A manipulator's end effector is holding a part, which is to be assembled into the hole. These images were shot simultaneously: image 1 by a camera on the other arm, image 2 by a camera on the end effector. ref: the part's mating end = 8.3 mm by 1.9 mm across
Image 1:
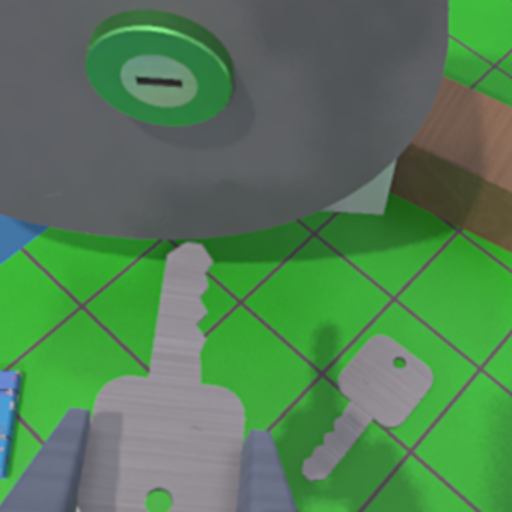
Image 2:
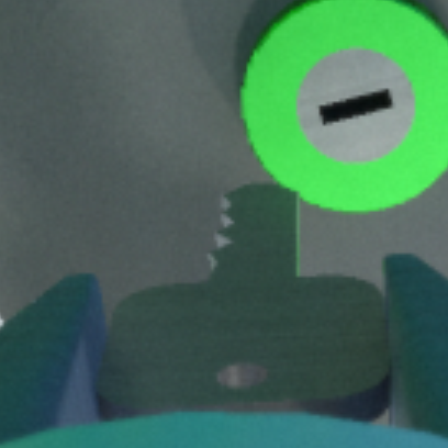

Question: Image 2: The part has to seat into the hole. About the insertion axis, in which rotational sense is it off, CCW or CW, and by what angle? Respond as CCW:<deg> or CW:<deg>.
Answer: CW:12
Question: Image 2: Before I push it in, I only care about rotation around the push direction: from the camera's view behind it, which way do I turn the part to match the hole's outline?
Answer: Counterclockwise
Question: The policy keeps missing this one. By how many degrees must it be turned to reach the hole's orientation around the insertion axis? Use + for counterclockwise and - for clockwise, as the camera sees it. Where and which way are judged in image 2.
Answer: 12°
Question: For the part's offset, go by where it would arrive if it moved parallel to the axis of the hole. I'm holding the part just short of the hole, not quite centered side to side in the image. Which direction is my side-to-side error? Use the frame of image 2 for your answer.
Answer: Leftward.
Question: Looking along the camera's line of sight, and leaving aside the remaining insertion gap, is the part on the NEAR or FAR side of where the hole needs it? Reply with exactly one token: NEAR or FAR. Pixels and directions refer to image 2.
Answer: NEAR
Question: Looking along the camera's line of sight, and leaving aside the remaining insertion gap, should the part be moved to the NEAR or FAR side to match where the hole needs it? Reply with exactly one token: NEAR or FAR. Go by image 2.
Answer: FAR
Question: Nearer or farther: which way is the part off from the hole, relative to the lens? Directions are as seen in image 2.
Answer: Nearer
